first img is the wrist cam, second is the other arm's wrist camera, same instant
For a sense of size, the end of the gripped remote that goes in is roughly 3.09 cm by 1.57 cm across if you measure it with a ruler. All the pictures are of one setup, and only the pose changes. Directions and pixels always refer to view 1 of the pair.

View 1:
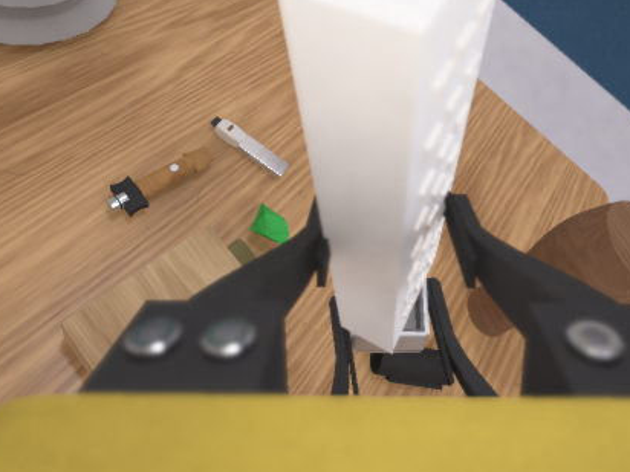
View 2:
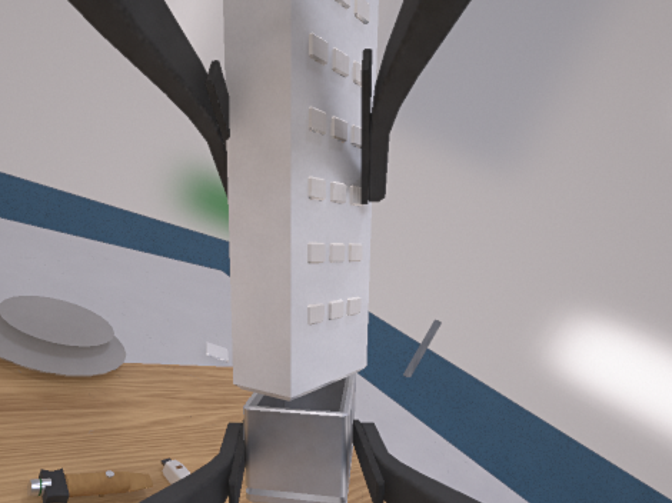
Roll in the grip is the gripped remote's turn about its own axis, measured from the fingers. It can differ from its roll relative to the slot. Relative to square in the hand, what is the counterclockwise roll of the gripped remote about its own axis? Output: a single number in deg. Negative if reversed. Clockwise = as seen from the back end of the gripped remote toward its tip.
-26.8

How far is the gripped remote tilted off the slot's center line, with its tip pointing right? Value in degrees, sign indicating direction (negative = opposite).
+0.7
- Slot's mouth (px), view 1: (388, 269)
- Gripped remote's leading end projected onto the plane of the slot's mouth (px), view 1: (390, 294)

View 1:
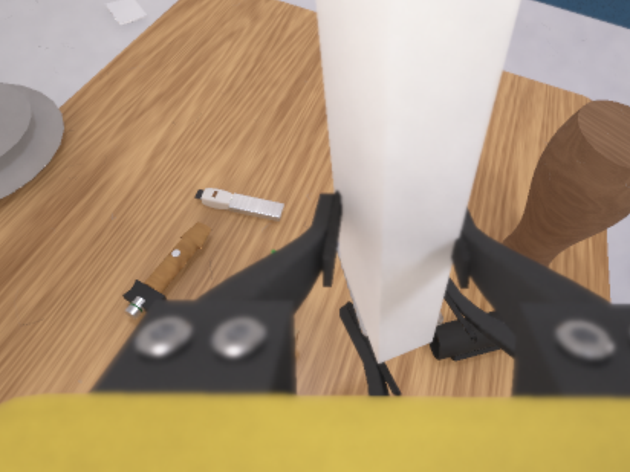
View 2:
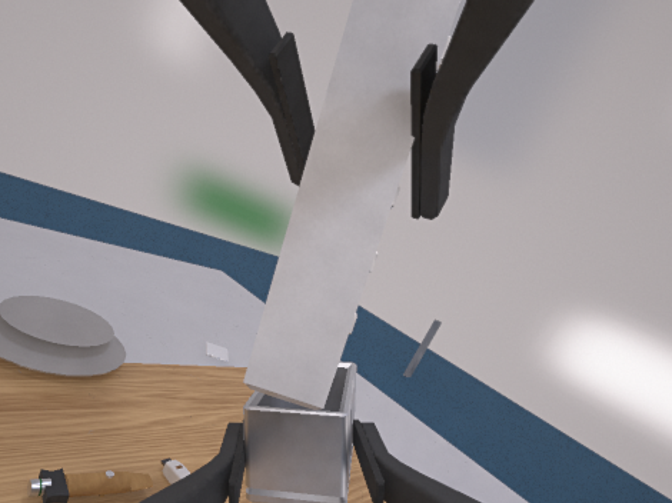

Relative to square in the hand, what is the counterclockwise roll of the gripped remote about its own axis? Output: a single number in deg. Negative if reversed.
+21.3

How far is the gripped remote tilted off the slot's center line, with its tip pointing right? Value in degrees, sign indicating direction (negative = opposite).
-14.1
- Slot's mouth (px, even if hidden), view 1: (377, 261)
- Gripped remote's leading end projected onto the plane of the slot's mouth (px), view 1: (387, 305)

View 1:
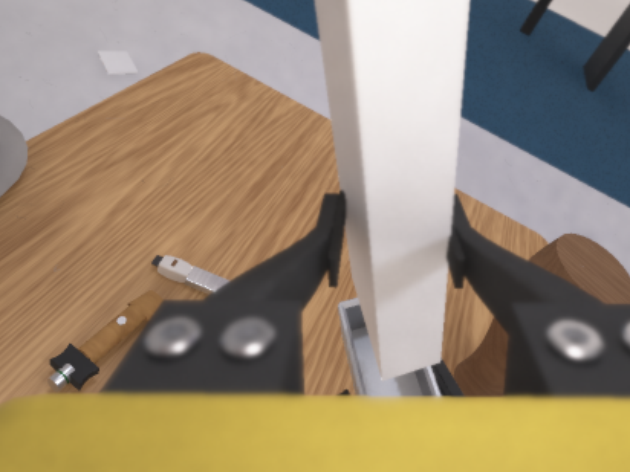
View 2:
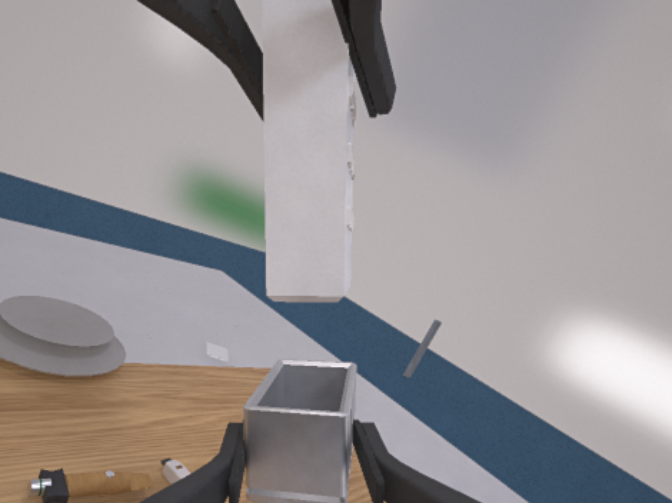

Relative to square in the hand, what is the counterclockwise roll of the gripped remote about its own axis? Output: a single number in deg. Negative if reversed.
+16.4

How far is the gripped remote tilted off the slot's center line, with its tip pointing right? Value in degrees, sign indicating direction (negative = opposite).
+1.7
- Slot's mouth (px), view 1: (386, 348)
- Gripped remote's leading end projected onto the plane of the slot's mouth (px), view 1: (392, 352)
